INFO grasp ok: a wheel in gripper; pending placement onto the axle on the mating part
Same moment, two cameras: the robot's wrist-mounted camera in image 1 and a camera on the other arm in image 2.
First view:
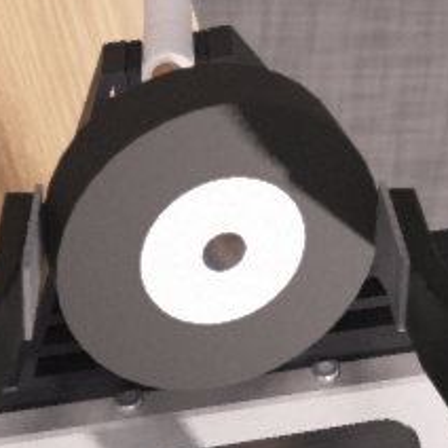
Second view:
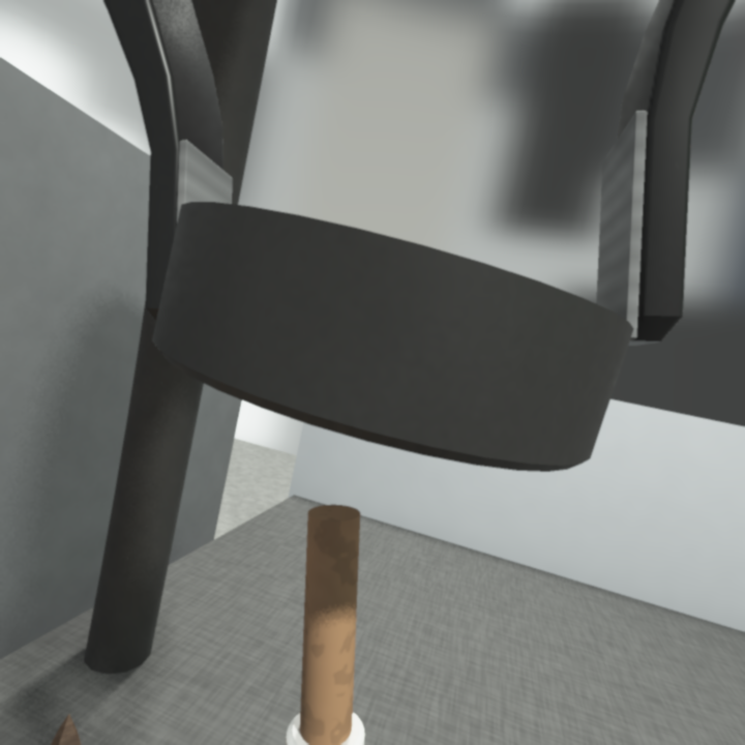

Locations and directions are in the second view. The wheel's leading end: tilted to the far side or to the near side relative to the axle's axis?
Far side
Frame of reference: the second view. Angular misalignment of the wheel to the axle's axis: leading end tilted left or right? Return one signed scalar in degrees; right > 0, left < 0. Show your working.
Leading end at (372, 390)
10 mm back along its center line: (399, 292)
If it were straight, that would be at (376, 289)
The difference has a component of 22.3 px right
At about 10.18 px/mm, that's 22.3 / 10.18 = 2.2 mm
Its back end leans asin(2.2 / 10) = 13° that way, so its leading end points left
Final answer: -13
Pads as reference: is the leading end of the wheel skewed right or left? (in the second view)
Left
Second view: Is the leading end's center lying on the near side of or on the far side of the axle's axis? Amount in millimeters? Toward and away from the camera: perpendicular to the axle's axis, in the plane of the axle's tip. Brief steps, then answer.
The second view: leading end at (372, 390), axle at (334, 512)
The first view: leading end at (199, 202), axle at (169, 147)
Let g be the gap along the axis, d the offset away from the second view's camera, and s the offset to the right in the second view
s ≈ 3.4 mm
In the second view it looks 11.7 mm out along the axis: 0.95 g + 0.3 d - 0.01 s = 11.7
In the first view it looks 7.1 mm out along the axis: 0.46 g - 0.87 d - 0.19 s = 7.1
Solving: g = 13.0 mm, d = -2.0 mm
Final answer: Near side, 2.0 mm
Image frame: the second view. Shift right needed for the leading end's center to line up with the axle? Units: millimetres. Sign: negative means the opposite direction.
-3.4
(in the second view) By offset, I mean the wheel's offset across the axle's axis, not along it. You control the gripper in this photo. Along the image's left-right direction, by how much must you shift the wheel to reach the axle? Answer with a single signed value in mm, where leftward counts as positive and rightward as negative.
+3.4 mm
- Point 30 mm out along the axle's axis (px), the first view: (171, 266)
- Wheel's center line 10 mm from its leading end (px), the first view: (221, 246)
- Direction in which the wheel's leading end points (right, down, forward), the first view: [-0.32, -0.38, 0.87]
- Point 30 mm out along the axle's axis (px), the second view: (345, 223)
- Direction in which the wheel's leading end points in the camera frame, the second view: [-0.26, 0.96, 0.11]
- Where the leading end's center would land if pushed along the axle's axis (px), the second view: (366, 520)
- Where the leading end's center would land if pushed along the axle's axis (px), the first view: (197, 155)
